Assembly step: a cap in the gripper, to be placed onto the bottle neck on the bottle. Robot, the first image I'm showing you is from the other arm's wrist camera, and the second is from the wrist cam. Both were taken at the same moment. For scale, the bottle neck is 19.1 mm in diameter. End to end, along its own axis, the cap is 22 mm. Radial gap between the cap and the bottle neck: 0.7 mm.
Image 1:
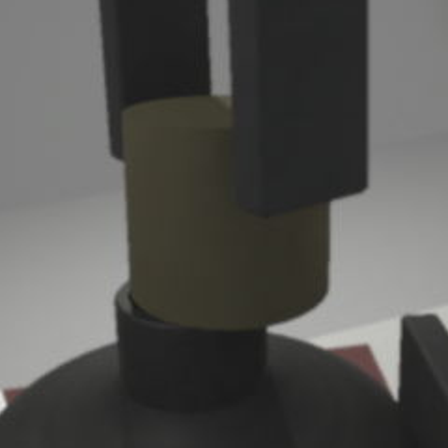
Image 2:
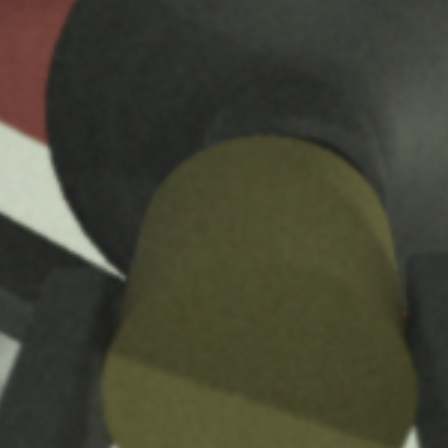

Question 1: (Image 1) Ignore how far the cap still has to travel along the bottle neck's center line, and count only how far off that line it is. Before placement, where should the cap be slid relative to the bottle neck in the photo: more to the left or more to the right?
It should be slid more to the left.
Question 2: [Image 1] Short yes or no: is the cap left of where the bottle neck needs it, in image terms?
No
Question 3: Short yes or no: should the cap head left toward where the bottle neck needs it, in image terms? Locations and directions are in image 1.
Yes
